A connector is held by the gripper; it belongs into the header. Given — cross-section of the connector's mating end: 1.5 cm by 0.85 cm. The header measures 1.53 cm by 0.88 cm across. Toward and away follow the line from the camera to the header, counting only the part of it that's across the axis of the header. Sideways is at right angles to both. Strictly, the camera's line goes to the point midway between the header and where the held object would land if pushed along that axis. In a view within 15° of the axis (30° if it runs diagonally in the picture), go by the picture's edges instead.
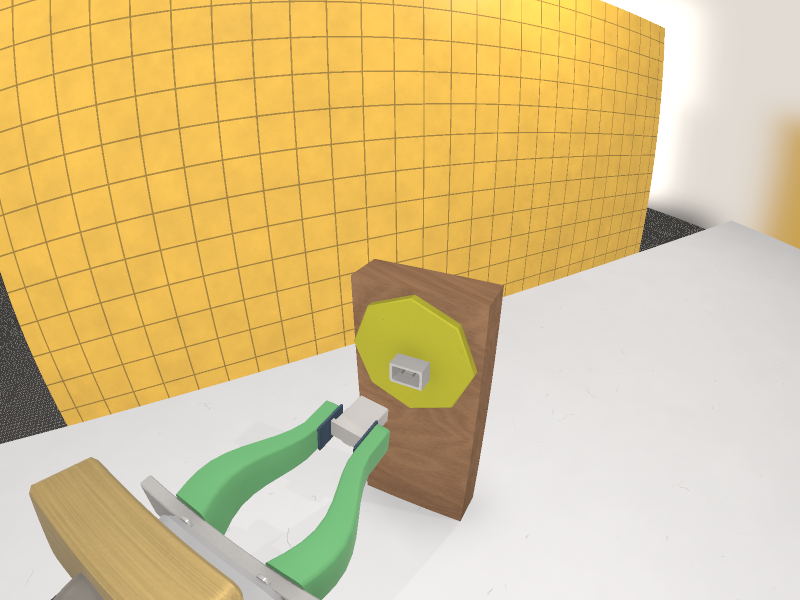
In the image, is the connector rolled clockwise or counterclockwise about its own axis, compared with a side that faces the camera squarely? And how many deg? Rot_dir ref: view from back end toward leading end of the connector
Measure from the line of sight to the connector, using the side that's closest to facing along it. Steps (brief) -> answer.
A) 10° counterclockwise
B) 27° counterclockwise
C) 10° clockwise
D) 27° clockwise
Across its leading end, its midline runs from [360, 401] to [388, 415]
Square to the camera, that would run from [362, 396] to [386, 419]
So it's rolled about 27° counterclockwise
So: B
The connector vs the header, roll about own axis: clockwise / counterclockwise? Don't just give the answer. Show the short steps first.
Across its leading end, its midline runs from [360, 401] to [388, 415]
Matched to the header, that would run from [360, 402] to [388, 413]
So it's rolled about 6° clockwise
So: clockwise
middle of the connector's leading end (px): [374, 408]
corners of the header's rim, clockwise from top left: [391, 365], [419, 374], [419, 388], [392, 379]
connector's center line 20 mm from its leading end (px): [348, 434]
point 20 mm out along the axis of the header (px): [385, 400]
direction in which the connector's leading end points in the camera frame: [0.52, -0.41, 0.75]
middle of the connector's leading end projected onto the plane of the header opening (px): [402, 374]
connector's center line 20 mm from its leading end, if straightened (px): [350, 435]
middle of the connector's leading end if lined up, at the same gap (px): [377, 410]
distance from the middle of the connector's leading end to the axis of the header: 1.7 mm
